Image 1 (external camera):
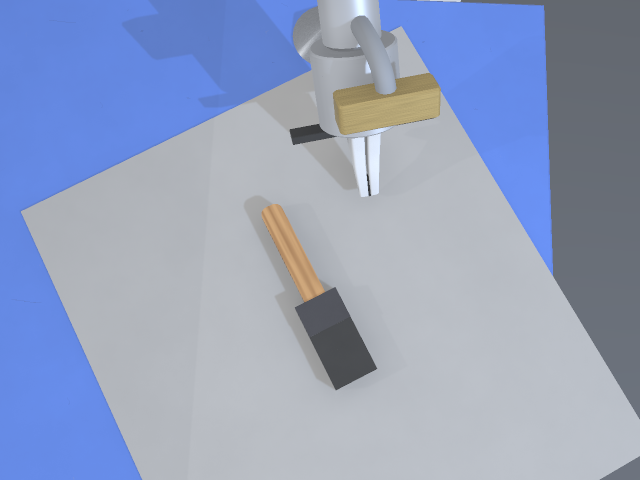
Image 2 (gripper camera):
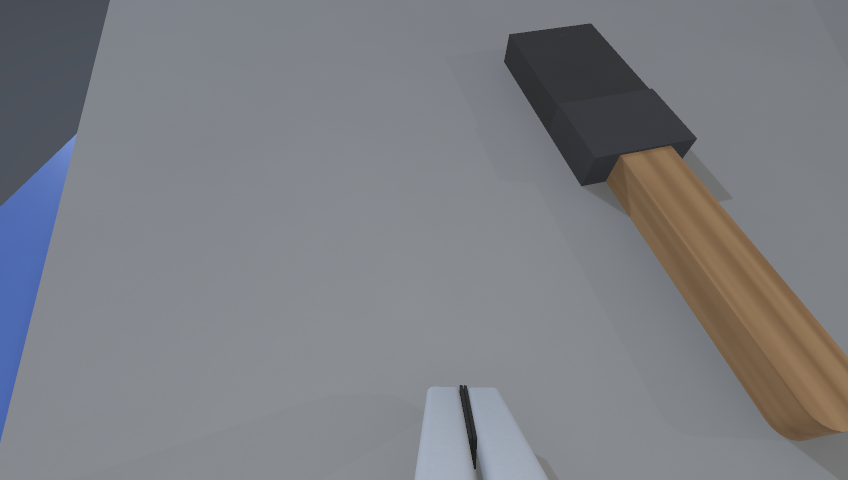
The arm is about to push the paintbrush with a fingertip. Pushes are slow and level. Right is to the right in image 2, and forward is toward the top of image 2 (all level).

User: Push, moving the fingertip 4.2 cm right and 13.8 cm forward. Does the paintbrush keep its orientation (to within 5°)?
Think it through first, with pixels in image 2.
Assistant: The push goes from [462, 398] to [549, 43].
In image 2, it goes mostly up.
The center of mass is at [631, 155]. Projected to the push's height, it's at [634, 150].
The push's line passes left of the center of mass.
Pushing up, left of the center of mass, turns it clockwise.
Answer: No
